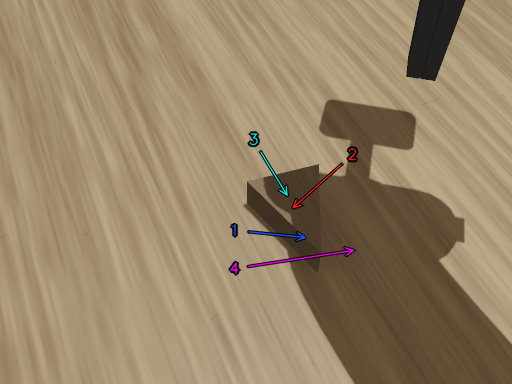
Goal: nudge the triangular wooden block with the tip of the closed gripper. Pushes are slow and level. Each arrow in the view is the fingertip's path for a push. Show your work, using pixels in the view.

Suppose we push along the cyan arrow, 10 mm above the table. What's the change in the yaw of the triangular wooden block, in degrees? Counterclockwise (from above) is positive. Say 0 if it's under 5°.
Center of mass: (294, 208)
Path: (260, 151) to (286, 194)
Looking along the push, its line passes 1 mm left of the center of mass.
That leaves almost no lever to turn it.
Answer: 0
